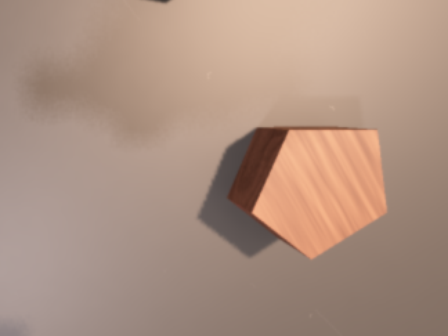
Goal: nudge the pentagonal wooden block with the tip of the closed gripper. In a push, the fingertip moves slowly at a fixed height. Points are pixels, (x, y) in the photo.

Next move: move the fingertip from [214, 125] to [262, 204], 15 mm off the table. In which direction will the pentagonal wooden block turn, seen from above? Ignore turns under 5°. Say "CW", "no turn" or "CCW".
CCW
